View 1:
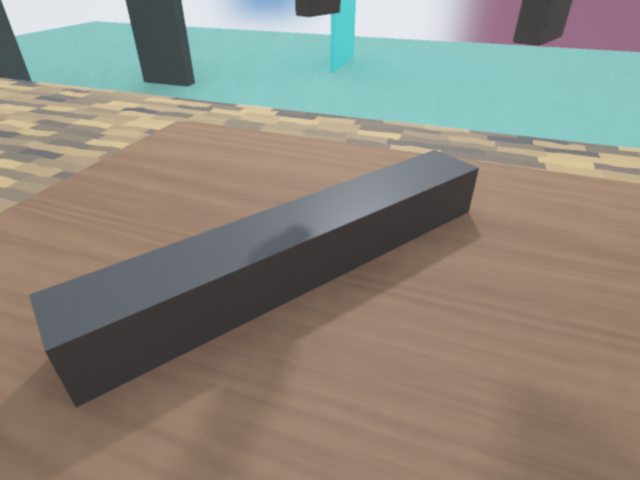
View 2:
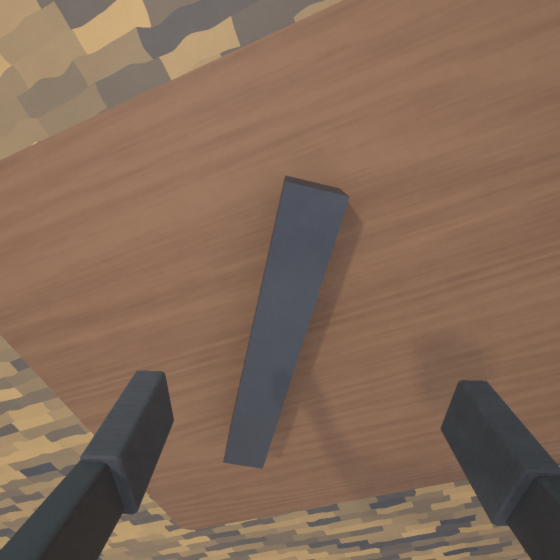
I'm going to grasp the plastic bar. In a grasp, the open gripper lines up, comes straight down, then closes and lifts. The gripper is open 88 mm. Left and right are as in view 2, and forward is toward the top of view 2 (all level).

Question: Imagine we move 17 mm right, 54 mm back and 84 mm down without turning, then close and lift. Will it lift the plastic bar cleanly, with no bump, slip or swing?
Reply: No

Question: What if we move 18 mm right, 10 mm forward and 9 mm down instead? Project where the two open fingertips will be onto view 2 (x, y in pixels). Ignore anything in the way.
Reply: (228, 354) and (495, 362)

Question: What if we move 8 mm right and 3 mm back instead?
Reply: (197, 405) and (470, 413)

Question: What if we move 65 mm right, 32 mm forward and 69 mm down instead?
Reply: (344, 237) and (527, 242)

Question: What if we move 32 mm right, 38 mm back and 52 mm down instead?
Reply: (276, 372) and (441, 377)

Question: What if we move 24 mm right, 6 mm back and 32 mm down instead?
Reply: (255, 348) and (462, 354)

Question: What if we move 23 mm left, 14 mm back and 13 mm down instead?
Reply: (128, 396) and (360, 403)
